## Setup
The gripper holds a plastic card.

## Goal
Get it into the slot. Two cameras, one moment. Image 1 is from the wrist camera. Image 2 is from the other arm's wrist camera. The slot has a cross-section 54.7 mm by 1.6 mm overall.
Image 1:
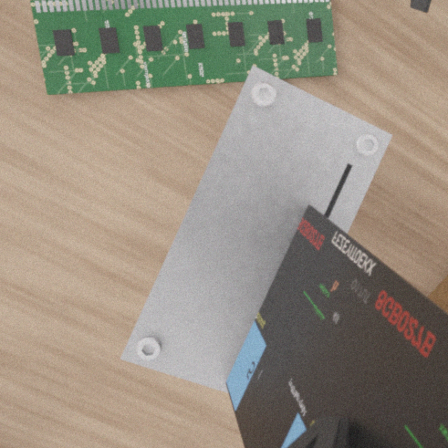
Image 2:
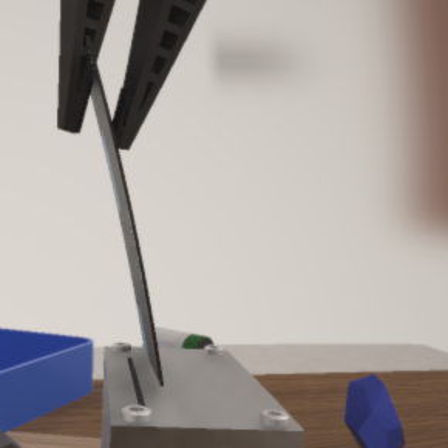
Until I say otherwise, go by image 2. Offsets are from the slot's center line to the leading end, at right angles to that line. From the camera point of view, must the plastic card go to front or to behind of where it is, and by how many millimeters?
To front, 14.6 mm
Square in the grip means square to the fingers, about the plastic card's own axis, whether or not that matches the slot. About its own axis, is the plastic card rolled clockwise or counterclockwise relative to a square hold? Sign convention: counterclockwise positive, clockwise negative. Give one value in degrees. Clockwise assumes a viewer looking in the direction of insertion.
-28
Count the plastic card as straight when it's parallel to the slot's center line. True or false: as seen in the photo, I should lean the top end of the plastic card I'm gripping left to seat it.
False
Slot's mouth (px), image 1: (309, 254)
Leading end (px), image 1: (268, 294)
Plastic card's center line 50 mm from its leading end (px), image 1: (326, 393)
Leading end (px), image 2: (152, 364)
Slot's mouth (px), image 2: (135, 379)
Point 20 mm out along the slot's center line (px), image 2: (137, 302)
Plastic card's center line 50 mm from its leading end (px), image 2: (119, 187)
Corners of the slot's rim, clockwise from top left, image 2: (126, 357), (132, 358), (146, 408), (139, 407)
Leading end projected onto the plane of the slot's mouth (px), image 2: (152, 367)
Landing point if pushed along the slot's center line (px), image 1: (267, 293)
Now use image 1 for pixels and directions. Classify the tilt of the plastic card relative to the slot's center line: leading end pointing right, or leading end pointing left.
Left
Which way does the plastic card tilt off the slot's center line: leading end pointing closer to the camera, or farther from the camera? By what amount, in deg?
Closer, 8°
